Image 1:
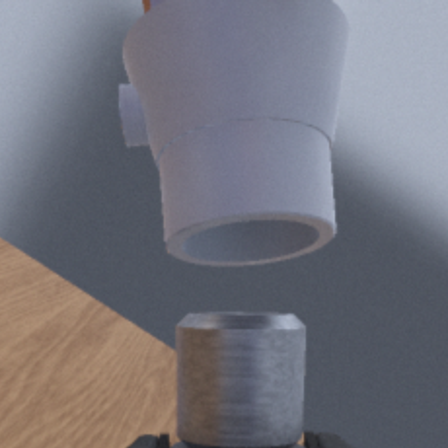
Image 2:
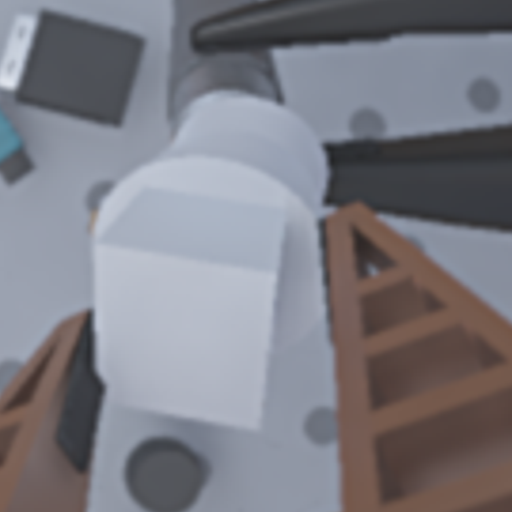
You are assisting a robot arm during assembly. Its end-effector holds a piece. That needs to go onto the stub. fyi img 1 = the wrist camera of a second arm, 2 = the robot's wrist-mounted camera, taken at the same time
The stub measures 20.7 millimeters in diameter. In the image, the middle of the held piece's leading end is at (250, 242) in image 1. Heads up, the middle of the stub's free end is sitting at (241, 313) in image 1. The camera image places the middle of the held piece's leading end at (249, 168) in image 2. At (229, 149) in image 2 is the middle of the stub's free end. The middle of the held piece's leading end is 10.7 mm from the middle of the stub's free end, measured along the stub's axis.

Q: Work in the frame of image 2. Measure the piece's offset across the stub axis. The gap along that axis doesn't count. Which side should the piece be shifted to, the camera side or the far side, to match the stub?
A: The far side, 1 mm.
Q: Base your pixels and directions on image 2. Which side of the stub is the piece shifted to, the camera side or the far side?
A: The camera side, 1 mm.
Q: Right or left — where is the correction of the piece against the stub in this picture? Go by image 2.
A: Left
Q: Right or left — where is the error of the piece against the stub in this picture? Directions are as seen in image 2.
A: Right
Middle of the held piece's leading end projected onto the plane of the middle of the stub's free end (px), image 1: (248, 314)
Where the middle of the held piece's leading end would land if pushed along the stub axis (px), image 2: (245, 144)
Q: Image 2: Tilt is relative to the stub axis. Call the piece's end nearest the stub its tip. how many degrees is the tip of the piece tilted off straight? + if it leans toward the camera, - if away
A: +4°
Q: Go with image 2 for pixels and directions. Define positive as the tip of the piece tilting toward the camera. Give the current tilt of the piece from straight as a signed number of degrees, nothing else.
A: 4
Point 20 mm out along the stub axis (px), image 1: (244, 181)
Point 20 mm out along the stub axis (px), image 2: (233, 197)
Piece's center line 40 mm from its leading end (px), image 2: (193, 308)
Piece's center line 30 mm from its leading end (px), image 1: (235, 49)
